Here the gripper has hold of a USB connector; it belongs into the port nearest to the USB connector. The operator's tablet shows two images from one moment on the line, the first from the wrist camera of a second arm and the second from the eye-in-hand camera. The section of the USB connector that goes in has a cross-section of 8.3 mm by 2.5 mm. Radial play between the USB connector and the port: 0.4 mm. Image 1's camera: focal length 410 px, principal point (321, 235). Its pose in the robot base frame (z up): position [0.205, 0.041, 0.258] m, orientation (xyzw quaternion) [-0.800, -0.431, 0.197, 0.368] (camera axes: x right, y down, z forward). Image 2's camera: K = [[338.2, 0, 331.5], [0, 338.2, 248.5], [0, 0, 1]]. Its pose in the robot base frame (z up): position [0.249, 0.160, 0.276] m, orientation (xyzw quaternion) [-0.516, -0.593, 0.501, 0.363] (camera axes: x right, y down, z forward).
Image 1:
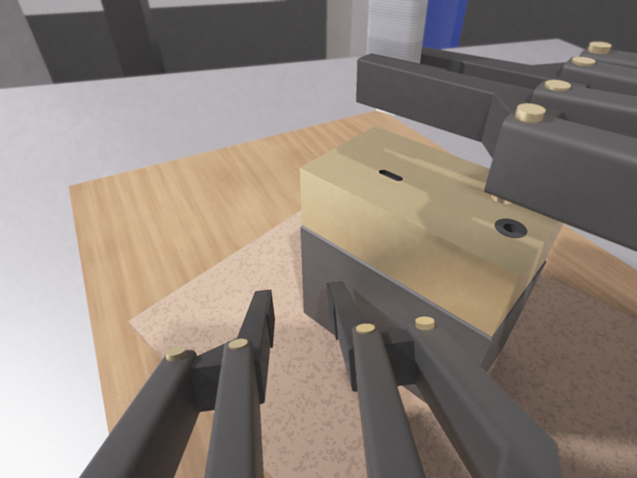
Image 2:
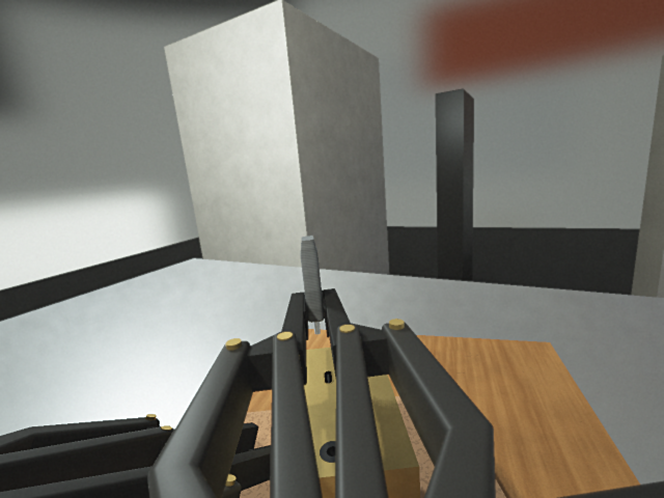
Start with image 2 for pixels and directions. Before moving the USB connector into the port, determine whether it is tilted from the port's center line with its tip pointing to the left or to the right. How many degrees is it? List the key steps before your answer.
Tip at (317, 330)
30 mm back along its center line: (310, 263)
If it were straight, that would be at (310, 264)
The difference has a component of 0.3 px to the left
At about 2.42 px/mm, that's 0.3 / 2.42 = 0.1 mm
Its upper end leans asin(0.1 / 30) = 0° that way
So: 0°
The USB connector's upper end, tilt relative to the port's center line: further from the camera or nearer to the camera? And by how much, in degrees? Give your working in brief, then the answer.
If it were straight, the USB connector would be seen about 63° from end-on
It's seen about 65° from end-on
Its upper end leans 65 - 63 = 2° further from the camera, so its tip points nearer to the camera
So: 2° further
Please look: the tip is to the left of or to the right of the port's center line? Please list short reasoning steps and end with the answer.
Tip at (317, 330), port at (328, 377)
Gap along the axis ≈ 21.9 mm
Pushed straight in, it lands at (322, 375)
Its miss has a component of 5.6 px to the left
Scale that way ≈ 2.25 px/mm
Offset = 5.6 / 2.25 = 2.5 mm
So: left
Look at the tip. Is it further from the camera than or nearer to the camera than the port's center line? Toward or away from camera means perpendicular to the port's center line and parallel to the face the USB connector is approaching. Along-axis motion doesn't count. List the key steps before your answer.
Image 2: tip at (317, 330), port at (328, 377)
Image 1: tip at (388, 112), port at (390, 175)
Let g be the gap along the axis, d the offset away from image 2's camera, and s the offset to the right in image 2
s ≈ -2.5 mm
In image 2 it looks 19.3 mm out along the axis: 0.83 g + 0.56 d + 0.01 s = 19.3
In image 1 it looks -3.1 mm across the axis (right is positive): -0.88 d + 0.48 s = -3.1
Solving: g = 21.8 mm, d = 2.2 mm
So: further
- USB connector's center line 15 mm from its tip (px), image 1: (392, 59)
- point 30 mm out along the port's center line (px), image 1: (402, 84)
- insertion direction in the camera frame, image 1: [0.00, 0.76, 0.65]
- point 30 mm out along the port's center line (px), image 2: (321, 314)
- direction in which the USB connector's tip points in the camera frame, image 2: [0.09, 0.97, 0.21]
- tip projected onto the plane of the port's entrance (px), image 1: (380, 176)
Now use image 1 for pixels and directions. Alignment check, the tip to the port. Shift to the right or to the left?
right
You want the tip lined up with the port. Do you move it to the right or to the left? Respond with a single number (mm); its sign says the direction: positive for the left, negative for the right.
-3.1
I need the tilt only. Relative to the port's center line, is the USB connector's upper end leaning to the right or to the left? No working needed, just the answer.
left
